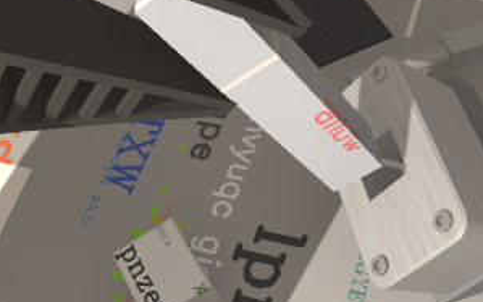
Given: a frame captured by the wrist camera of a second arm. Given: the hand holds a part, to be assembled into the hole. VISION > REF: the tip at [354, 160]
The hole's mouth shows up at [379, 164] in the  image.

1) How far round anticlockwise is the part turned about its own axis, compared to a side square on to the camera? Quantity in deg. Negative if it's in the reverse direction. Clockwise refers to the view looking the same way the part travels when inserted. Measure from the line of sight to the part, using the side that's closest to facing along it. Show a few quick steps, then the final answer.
Across its tip, its midline runs from [333, 171] to [374, 148]
Square to the camera, that would run from [336, 177] to [371, 143]
So it's rolled about 22° clockwise
Final answer: -22
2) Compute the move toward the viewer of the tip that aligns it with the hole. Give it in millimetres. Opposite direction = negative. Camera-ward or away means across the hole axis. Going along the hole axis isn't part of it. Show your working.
Tip at [354, 160], hole at [379, 164]
Gap along the axis ≈ 10.0 mm
Pushed straight in, it lands at [381, 168]
Its miss has a component of 2.5 px toward the viewer
Scale that way ≈ 2.88 px/mm
Offset = 2.5 / 2.88 = 0.9 mm
Final answer: -0.9
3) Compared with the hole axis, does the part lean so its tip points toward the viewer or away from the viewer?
away
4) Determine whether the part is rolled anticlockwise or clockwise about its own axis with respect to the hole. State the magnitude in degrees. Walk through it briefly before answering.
Across its tip, its midline runs from [333, 171] to [374, 148]
Matched to the hole, that would run from [333, 171] to [374, 148]
So it's rolled about 0°
Final answer: 0°
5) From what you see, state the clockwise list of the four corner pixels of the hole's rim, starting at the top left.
[353, 158], [390, 127], [408, 171], [369, 201]
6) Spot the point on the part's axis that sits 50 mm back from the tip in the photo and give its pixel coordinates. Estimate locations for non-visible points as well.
[223, 28]
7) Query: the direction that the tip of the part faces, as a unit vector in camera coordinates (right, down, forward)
[0.45, 0.45, 0.77]
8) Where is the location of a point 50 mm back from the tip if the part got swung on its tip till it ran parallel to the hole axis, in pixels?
[172, 104]
